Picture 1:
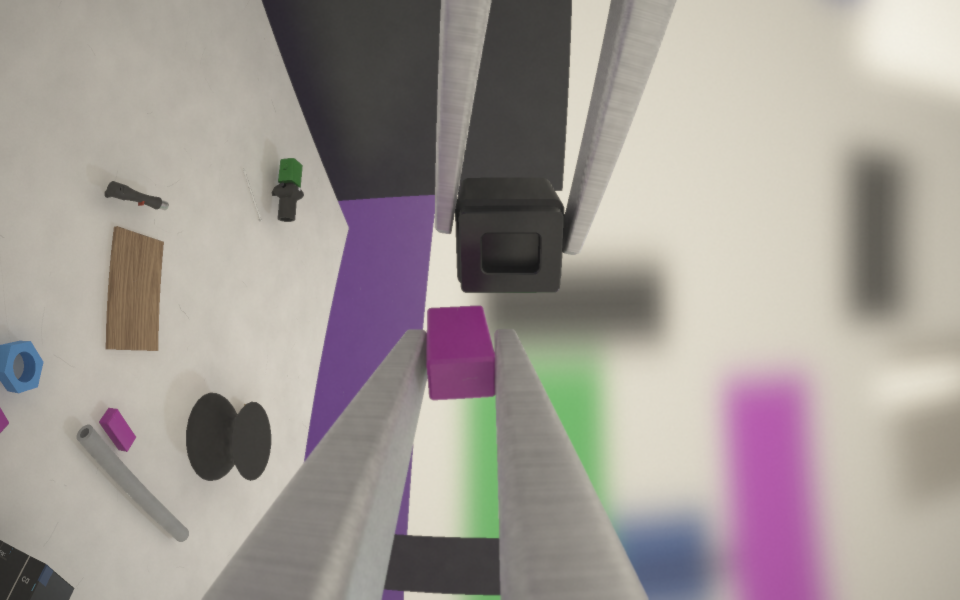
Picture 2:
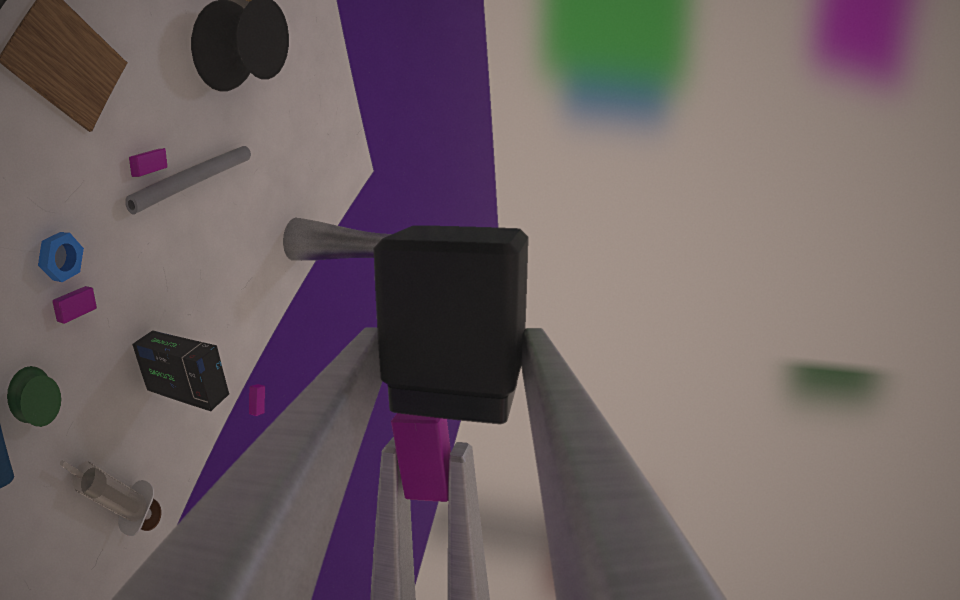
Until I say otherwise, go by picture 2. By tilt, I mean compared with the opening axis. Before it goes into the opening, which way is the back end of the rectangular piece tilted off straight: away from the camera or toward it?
The back end is tilted 5° toward the camera.

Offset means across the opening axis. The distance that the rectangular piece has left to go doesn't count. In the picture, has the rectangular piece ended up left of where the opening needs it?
Yes

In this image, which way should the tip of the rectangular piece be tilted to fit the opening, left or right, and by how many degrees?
Right, 5 degrees

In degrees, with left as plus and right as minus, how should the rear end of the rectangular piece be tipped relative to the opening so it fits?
+5°

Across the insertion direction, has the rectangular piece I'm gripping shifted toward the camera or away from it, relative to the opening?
It has shifted away from the camera.

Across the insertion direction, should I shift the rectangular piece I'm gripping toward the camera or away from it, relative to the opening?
I should shift it toward the camera.

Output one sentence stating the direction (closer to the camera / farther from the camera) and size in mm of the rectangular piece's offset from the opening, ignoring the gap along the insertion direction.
The rectangular piece is 17.5 mm farther from the camera.
